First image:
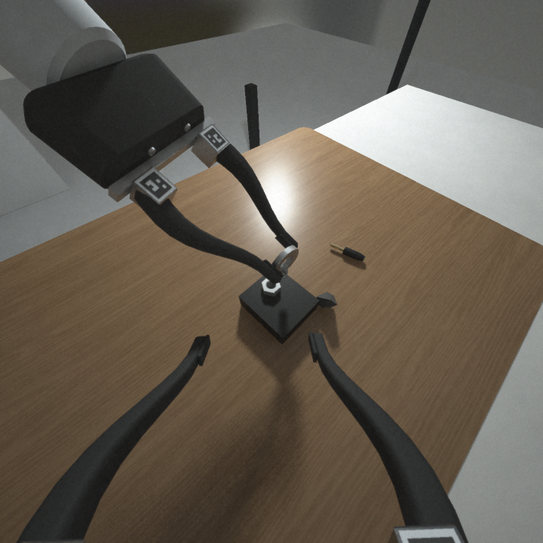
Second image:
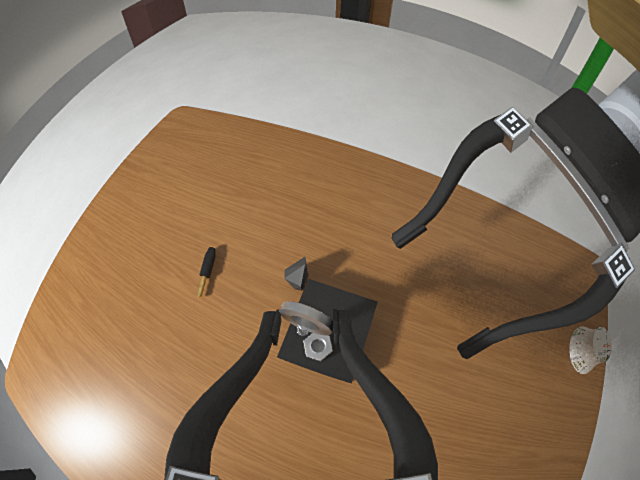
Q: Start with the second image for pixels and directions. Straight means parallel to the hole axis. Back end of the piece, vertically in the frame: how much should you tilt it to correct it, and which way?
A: 4°, down

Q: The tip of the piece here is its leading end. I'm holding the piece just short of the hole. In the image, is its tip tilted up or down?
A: Down

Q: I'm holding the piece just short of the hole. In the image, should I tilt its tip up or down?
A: Up

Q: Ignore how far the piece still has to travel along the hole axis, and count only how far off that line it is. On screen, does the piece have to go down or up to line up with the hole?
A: Down

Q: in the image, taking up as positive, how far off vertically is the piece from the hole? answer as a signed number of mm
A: +9 mm

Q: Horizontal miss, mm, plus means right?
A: -9 mm

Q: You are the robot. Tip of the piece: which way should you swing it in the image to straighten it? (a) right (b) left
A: a

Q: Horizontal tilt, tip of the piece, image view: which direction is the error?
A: Left

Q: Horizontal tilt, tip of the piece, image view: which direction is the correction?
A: Right
